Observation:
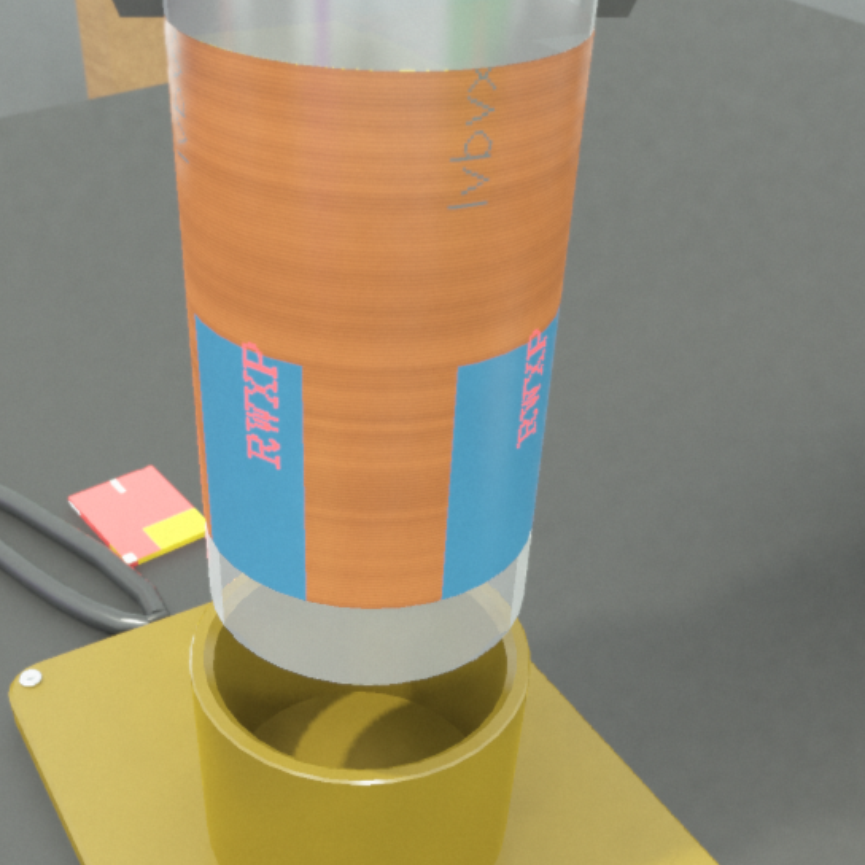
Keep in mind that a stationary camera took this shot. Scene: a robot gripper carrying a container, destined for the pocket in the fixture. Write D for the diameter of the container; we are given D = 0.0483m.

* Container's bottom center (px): (367, 586)
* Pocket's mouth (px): (361, 647)
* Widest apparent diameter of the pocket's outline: 295 px
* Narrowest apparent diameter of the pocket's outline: 209 px
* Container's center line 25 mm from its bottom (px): (370, 450)
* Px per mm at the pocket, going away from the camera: 4.2
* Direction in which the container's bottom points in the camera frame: [-0.04, 0.80, 0.60]
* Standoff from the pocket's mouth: 19 mm
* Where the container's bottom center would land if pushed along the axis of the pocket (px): (365, 670)
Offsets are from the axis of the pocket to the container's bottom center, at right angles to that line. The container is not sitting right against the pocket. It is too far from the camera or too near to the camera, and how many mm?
Too near to the camera, by 5 mm.
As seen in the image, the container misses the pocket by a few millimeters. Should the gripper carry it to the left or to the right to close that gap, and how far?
To the left, 1 mm
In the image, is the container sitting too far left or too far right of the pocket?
Right
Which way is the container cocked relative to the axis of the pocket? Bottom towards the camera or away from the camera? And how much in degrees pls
3 degrees towards
